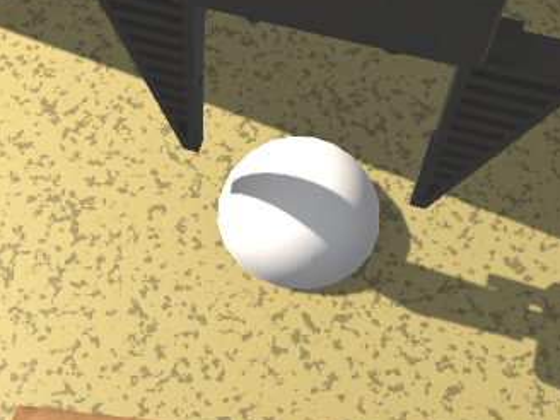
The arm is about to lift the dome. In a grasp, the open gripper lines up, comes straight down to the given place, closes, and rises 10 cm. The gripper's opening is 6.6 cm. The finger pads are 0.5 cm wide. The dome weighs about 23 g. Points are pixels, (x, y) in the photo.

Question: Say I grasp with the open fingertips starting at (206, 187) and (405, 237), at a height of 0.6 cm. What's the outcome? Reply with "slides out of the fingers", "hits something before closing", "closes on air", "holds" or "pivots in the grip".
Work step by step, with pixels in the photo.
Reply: Way in: clear.
The fingers overlap it by 2.0 cm from their tips.
Width at the pads: 5.0 cm
Once gripped, the pads press on it about 15° from head-on.
Weight: about 23 g
Center of mass: (300, 201), 0.1 cm horizontally from the middle of where it's gripped
The pads can hold that.
Answer: holds
